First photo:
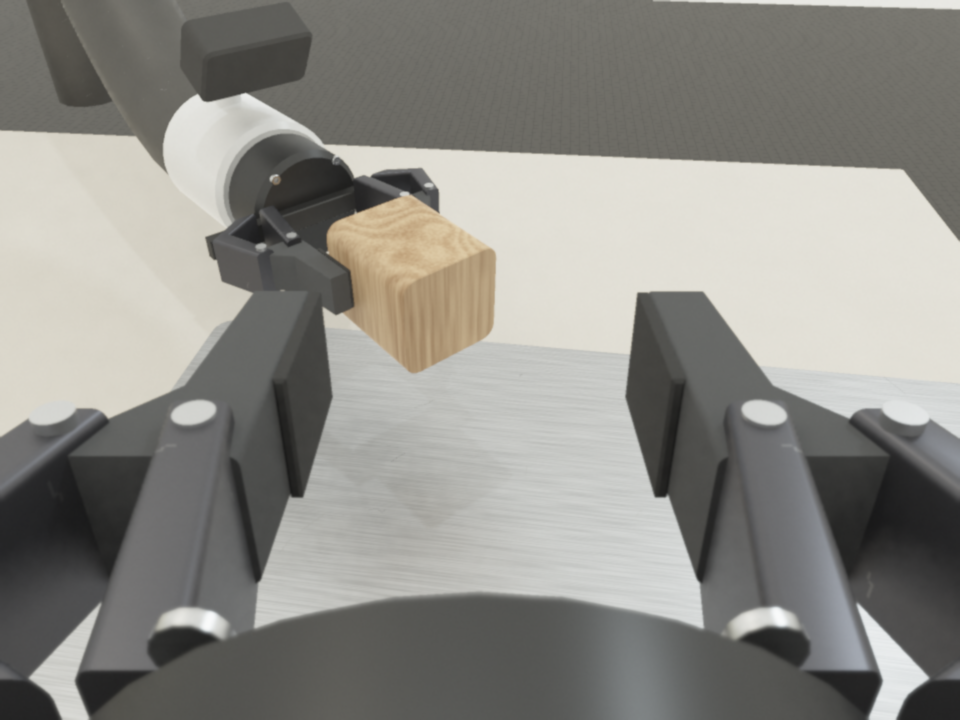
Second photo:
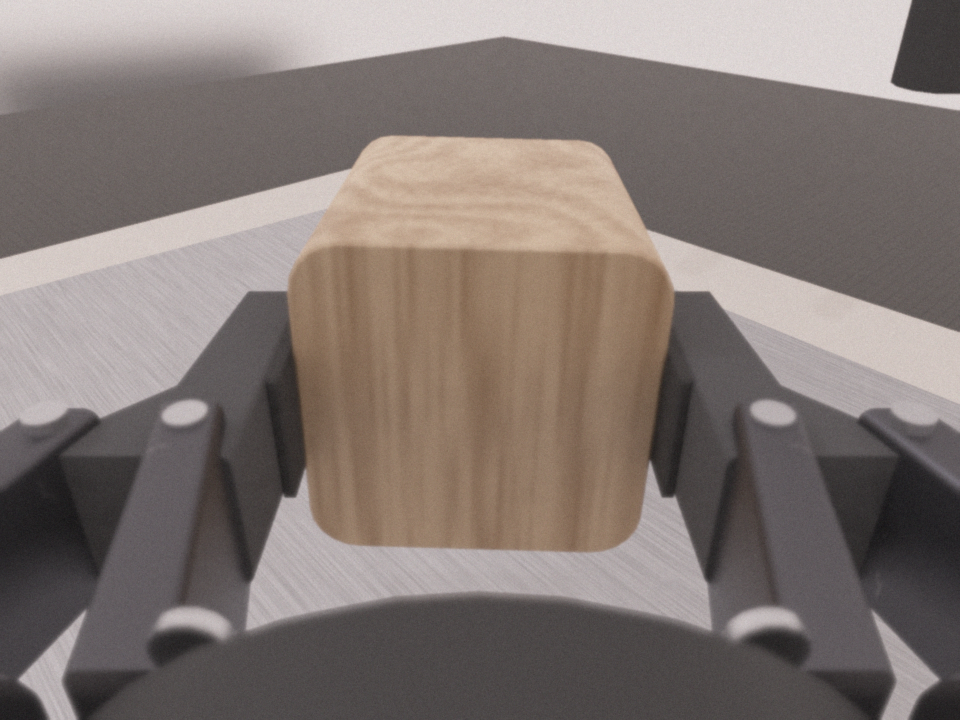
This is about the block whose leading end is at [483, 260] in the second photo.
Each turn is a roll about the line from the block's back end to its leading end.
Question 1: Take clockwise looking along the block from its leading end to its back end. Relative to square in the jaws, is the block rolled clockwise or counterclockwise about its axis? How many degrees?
counterclockwise, 1°
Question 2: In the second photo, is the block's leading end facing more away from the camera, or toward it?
away
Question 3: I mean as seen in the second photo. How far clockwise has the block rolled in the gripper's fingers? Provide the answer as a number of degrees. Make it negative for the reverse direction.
+1
